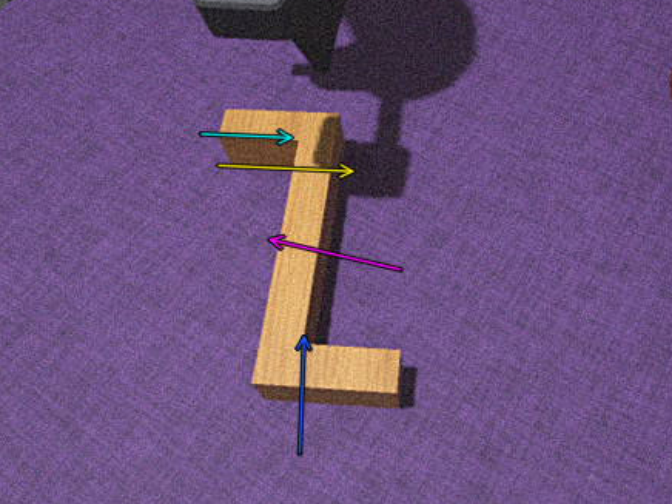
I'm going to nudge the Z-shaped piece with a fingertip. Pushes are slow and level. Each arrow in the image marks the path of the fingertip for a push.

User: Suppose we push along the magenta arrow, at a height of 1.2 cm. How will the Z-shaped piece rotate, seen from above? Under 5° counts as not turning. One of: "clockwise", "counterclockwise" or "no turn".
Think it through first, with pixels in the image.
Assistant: The push goes from (401, 269) to (270, 239).
In the image, it goes mostly left.
The center of mass is at (305, 246).
The push's line passes through the center of mass.
Pushing left, through the center of mass, slides it with almost no turn.
Answer: no turn
